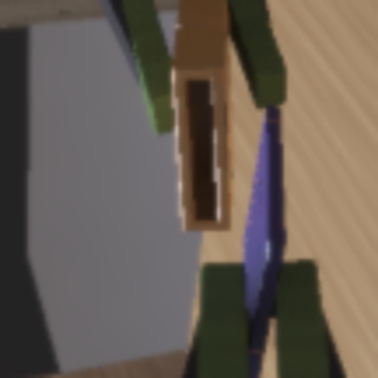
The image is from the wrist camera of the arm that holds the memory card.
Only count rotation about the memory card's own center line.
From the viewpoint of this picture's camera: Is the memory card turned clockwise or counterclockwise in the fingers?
Clockwise

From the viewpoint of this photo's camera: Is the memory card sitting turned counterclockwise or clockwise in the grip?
Clockwise

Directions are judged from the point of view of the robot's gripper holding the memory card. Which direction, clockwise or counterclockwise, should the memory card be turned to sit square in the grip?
Counterclockwise
